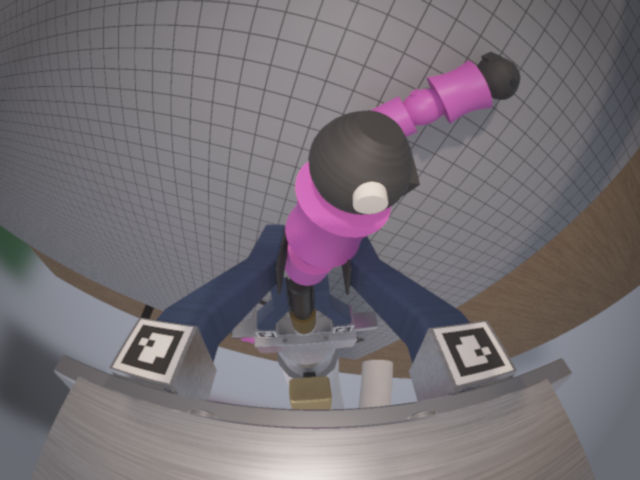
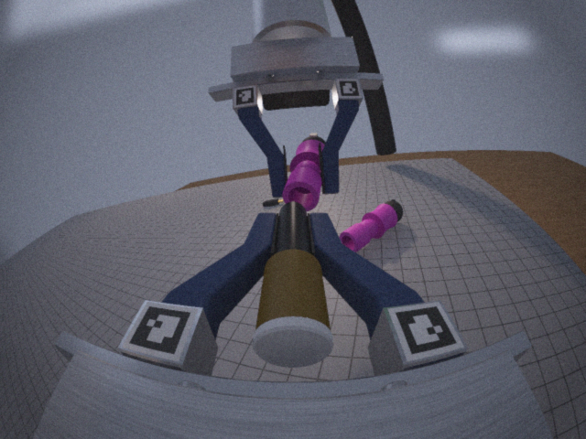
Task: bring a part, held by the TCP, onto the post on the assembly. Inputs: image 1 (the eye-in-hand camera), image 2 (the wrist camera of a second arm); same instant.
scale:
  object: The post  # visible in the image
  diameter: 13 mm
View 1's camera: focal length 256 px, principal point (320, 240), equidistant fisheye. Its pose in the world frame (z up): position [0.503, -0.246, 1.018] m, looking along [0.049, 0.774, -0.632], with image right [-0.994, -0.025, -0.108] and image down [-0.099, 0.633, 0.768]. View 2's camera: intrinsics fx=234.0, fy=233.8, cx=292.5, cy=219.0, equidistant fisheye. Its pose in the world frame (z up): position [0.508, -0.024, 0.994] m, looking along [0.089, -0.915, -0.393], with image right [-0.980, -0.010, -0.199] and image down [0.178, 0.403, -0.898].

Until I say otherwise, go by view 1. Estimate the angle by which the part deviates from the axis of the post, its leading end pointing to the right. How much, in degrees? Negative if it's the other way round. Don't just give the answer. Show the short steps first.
Leading end at (306, 263)
50 mm back along its center line: (336, 208)
If it were straight, that would be at (302, 179)
The difference has a component of 30.0 px to the right
At about 3.34 px/mm, that's 30.0 / 3.34 = 9.0 mm
Its tail end leans asin(9.0 / 50) = 10° that way, so its leading end points to the left
Answer: -10
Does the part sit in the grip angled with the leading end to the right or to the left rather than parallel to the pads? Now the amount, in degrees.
11 deg left
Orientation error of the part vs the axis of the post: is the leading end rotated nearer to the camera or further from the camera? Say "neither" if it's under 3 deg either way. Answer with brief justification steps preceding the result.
Leading end at (306, 263)
50 mm back along its center line: (336, 208)
If it were straight, that would be at (302, 179)
The difference has a component of 25.9 px nearer to the camera
At about 2.3 px/mm, that's 25.9 / 2.3 = 11.3 mm
Its tail end leans asin(11.3 / 50) = 13° that way, so its leading end points further from the camera
Answer: Further
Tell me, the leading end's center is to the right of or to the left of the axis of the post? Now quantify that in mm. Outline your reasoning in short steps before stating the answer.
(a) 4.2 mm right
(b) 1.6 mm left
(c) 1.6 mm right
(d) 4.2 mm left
Leading end at (306, 263), post at (299, 283)
Gap along the axis ≈ 19.7 mm
Pushed straight on, it lands at (307, 283)
Its miss has a component of 7.9 px to the right
Scale that way ≈ 1.89 px/mm
Offset = 7.9 / 1.89 = 4.2 mm
Answer: a
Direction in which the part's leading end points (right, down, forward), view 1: [-0.22, 0.40, 0.89]
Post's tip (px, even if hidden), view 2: (292, 213)
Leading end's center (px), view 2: (300, 197)
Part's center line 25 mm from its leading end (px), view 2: (306, 176)
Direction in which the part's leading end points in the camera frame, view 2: [-0.18, 0.63, -0.76]
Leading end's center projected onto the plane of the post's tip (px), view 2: (301, 212)
